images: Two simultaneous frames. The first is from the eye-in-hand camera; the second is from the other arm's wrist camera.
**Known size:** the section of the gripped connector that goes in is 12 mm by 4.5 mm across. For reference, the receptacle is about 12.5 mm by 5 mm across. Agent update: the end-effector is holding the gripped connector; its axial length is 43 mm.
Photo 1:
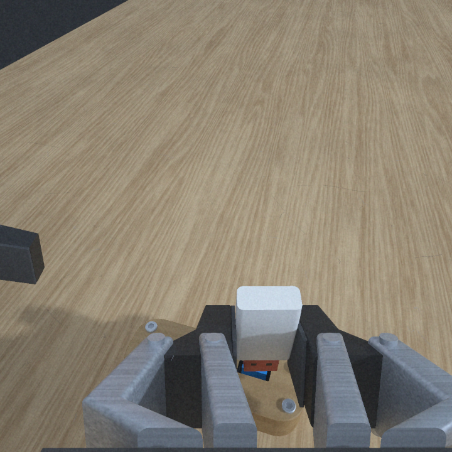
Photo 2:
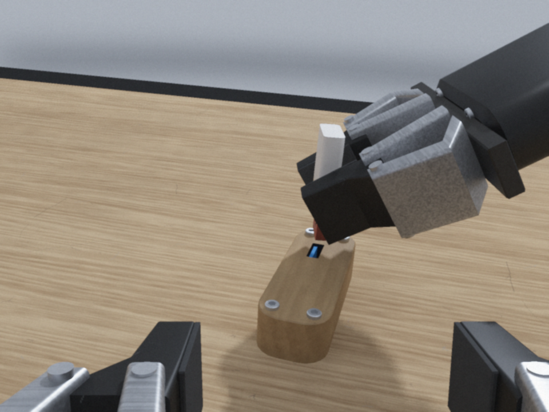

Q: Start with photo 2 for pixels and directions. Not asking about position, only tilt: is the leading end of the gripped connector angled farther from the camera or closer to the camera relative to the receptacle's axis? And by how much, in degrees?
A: 0°

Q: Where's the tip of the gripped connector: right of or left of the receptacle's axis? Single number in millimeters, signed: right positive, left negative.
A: 0.9

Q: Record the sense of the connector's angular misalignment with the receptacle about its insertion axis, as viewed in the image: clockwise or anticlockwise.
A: anticlockwise

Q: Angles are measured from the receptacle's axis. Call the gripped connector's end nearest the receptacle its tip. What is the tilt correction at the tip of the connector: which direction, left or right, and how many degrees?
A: Right, 2°

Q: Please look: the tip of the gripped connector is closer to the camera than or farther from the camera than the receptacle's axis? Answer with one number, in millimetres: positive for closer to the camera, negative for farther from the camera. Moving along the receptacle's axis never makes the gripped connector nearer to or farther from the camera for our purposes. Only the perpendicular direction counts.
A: -1.9
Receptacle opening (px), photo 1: (254, 370)
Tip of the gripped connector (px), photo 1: (260, 365)
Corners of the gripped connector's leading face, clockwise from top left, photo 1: (243, 359), (276, 359), (277, 371), (243, 371)
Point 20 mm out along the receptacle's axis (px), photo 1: (257, 343)
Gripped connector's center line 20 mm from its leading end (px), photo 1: (263, 338)
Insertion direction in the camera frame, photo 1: [0.00, 0.73, 0.69]
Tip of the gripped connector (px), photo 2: (319, 234)
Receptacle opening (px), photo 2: (315, 250)
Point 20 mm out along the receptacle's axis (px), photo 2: (319, 205)
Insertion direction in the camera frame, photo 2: [-0.05, 0.92, 0.40]
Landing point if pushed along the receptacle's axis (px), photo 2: (317, 248)
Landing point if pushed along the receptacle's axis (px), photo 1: (258, 373)

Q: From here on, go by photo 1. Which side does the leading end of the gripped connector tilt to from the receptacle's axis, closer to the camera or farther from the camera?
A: Farther
